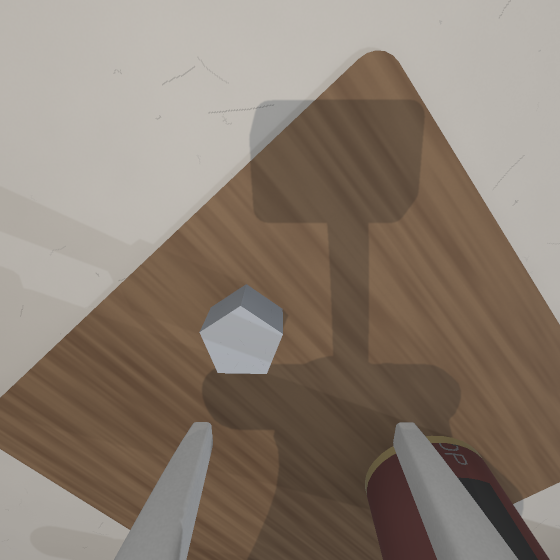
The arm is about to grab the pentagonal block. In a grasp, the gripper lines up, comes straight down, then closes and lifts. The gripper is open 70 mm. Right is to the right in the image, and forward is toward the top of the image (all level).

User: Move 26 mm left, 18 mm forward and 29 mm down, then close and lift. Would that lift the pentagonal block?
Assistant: Yes.
